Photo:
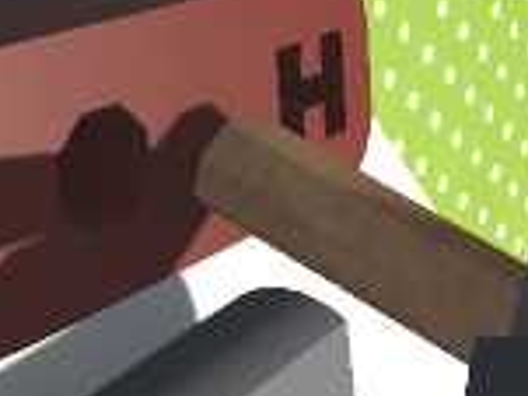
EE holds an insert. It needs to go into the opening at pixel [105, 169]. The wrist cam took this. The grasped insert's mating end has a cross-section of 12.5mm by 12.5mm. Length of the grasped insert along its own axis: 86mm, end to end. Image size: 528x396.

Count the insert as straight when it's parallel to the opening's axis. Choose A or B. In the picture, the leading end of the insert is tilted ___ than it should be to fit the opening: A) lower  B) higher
B

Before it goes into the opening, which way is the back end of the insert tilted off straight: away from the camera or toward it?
The back end is tilted 6.6° away from the camera.

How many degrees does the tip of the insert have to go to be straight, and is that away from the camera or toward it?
6.6°, away from the camera

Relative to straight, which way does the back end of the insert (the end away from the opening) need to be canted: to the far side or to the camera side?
Camera side

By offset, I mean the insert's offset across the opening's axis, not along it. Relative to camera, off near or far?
Far

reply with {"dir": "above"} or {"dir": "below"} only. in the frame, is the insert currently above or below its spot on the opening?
{"dir": "above"}

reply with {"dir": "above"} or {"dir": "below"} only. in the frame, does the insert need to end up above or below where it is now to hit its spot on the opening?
{"dir": "below"}

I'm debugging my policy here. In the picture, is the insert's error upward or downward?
Upward
